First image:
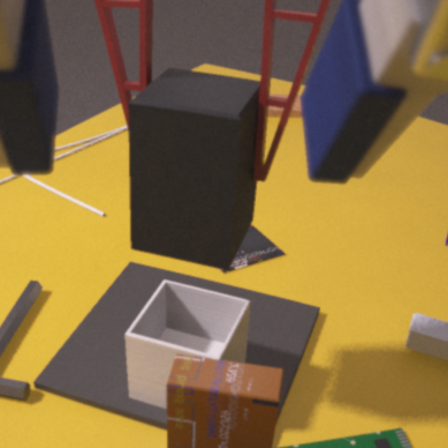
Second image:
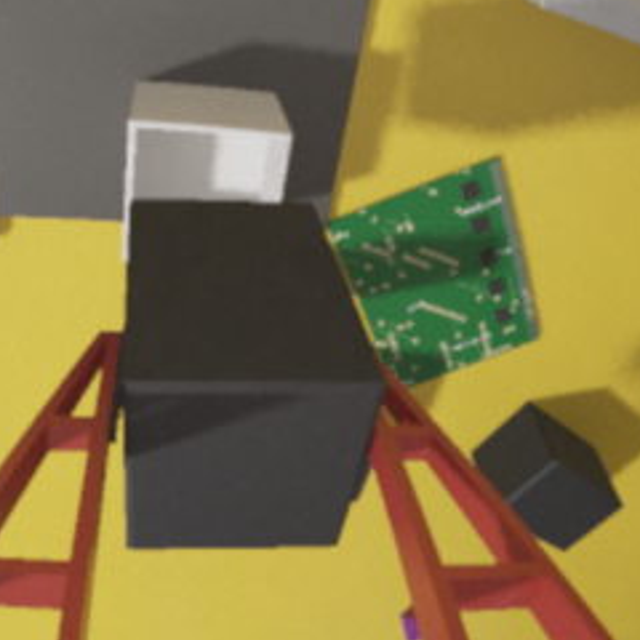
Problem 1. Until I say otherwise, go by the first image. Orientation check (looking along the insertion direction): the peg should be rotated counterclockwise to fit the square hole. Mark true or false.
False
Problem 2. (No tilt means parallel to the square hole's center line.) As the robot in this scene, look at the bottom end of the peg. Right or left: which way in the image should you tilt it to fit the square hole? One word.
right
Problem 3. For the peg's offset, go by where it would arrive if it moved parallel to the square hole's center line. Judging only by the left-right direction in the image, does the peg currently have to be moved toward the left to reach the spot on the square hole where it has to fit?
Yes
